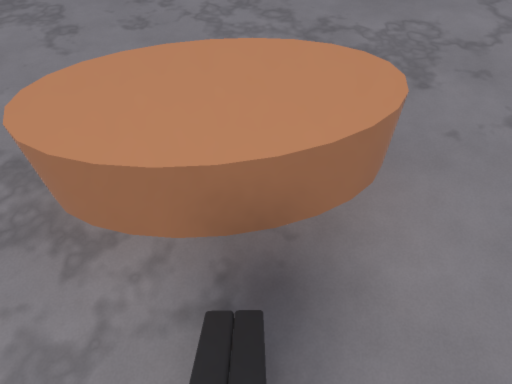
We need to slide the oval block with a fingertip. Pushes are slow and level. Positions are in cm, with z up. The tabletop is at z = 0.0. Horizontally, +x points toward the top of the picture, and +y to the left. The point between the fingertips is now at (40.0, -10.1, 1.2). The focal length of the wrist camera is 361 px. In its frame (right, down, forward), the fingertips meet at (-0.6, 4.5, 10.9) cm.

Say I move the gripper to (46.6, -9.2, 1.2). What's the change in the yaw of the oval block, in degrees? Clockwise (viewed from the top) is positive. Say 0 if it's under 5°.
0
